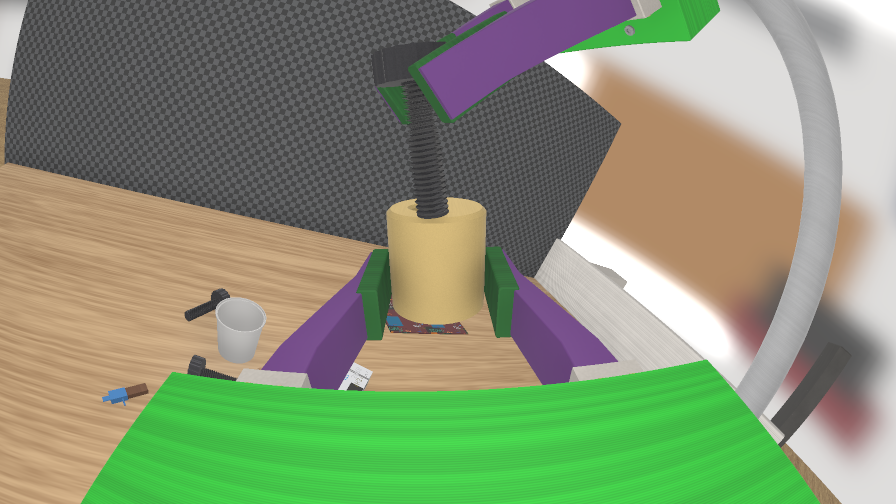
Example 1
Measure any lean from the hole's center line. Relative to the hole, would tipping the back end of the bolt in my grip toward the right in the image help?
Yes
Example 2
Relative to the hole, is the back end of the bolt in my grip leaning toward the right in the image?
No
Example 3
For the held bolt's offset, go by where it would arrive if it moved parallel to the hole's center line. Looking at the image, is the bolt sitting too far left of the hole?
No
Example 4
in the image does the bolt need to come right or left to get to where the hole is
left
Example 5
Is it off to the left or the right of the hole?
right
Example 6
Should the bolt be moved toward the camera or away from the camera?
away from the camera
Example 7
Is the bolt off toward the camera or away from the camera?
toward the camera
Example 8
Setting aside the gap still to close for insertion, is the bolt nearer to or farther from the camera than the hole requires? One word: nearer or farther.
nearer
